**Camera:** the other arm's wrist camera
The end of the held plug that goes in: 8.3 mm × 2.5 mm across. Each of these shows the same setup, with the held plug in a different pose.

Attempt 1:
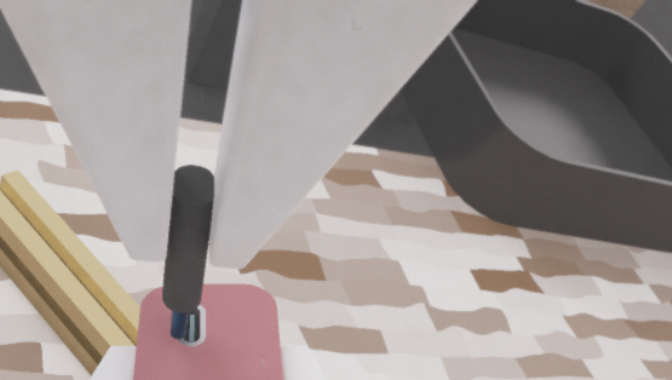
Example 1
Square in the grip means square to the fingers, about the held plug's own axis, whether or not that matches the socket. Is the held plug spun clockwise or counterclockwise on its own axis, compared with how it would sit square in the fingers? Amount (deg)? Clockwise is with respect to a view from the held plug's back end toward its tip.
0.0°

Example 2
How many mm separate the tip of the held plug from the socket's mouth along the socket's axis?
2.0 mm

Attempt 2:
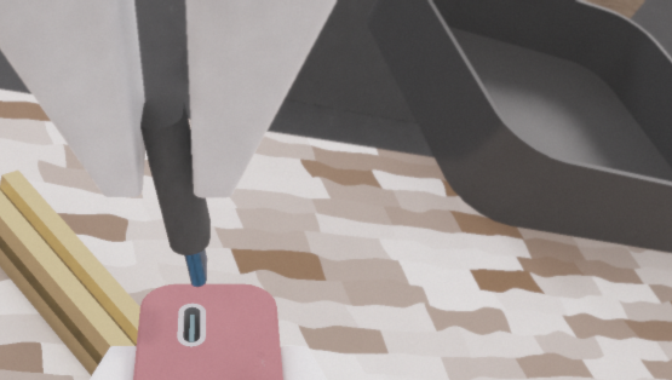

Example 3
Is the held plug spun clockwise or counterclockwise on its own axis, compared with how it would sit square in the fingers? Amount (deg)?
Clockwise, 0.2°

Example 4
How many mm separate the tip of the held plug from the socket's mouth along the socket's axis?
13.7 mm
